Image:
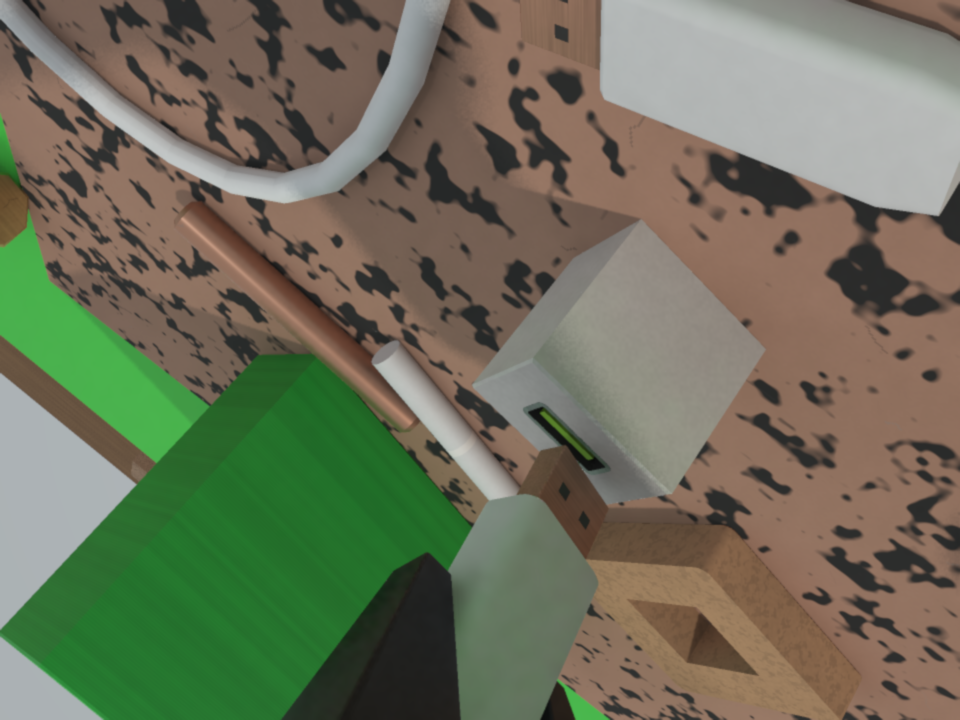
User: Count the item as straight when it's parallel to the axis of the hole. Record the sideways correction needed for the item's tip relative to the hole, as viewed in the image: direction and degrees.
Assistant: Right, 6°

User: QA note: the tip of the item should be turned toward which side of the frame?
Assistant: Right

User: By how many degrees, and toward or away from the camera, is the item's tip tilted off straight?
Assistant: 17 degrees, away from the camera.

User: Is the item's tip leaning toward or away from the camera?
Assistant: It's leaning away from the camera.

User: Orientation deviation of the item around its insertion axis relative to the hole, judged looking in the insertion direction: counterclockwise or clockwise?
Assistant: clockwise

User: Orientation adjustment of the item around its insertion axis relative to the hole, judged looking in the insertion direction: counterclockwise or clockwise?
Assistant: counterclockwise

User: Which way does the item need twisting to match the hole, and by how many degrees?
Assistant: Counterclockwise, 15°

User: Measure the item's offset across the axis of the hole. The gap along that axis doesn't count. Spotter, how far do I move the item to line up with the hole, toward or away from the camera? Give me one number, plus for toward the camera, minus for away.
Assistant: +2.1 mm

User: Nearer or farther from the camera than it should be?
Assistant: farther

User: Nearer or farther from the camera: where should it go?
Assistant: nearer

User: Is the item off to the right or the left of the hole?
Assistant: It's off to the right.

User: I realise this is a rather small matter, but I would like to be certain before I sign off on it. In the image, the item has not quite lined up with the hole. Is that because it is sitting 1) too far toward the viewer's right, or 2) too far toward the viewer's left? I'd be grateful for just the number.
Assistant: 1
